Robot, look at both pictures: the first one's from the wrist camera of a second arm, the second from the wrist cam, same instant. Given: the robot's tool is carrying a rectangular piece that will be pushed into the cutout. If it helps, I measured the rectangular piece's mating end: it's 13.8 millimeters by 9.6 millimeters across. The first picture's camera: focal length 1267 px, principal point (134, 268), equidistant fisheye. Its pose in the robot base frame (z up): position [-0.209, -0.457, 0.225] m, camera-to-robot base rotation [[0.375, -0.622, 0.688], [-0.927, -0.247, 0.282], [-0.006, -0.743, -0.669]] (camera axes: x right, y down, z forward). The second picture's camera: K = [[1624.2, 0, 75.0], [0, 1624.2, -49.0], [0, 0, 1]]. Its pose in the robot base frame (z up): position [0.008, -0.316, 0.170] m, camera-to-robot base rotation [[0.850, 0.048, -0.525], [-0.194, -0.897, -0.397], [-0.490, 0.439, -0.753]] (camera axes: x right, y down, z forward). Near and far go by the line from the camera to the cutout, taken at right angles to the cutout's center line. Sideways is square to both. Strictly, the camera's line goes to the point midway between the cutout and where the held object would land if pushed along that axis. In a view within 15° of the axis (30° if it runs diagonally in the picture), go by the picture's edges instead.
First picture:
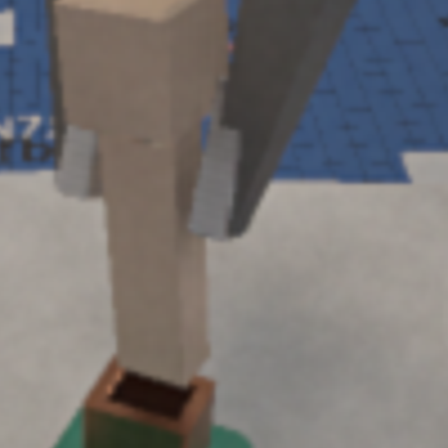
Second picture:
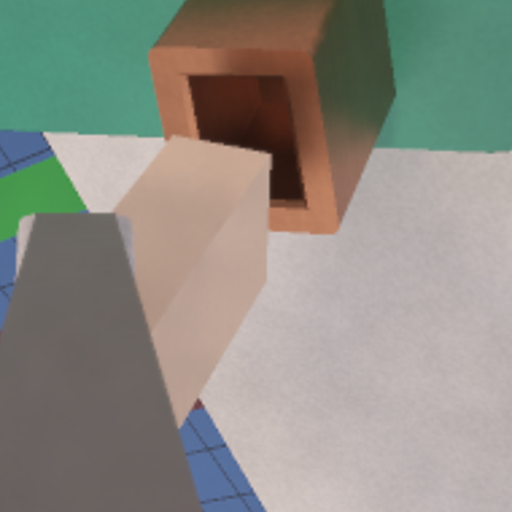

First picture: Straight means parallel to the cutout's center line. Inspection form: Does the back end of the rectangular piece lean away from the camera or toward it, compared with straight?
The back end leans 2° away from the camera.

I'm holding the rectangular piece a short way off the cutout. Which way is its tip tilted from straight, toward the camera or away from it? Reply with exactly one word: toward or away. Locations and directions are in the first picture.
toward

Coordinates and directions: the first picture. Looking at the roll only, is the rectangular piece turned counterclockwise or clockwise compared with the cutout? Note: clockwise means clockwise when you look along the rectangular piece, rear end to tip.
Clockwise

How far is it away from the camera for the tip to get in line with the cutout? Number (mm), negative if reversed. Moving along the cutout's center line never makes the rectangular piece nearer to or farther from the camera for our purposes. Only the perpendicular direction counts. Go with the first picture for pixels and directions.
0.9

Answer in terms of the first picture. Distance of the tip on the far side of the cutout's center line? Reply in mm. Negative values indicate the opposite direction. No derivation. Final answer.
-0.9

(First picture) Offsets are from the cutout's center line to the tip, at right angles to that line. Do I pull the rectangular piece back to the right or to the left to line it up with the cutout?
left
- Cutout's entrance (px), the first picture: (150, 392)
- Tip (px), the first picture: (164, 362)
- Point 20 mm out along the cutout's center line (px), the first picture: (155, 306)
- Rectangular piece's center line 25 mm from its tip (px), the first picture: (157, 245)
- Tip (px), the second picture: (219, 208)
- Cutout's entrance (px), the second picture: (243, 141)
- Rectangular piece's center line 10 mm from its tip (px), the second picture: (183, 262)
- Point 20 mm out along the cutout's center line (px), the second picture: (176, 263)
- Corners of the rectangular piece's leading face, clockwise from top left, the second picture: (173, 135), (270, 153), (266, 281), (171, 260)
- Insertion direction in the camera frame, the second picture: [0.38, -0.44, 0.81]
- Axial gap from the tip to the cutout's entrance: 8.2 mm
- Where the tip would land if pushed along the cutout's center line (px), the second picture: (245, 161)
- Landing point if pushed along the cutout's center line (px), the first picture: (161, 396)

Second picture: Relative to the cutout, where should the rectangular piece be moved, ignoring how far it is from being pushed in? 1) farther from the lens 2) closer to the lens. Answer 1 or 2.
2

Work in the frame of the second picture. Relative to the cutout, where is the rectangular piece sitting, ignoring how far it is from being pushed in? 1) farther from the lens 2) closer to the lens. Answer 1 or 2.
1

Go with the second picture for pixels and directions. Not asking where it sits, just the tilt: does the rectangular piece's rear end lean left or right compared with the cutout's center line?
Left

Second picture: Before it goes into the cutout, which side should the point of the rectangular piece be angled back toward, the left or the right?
It should be angled back toward the left.
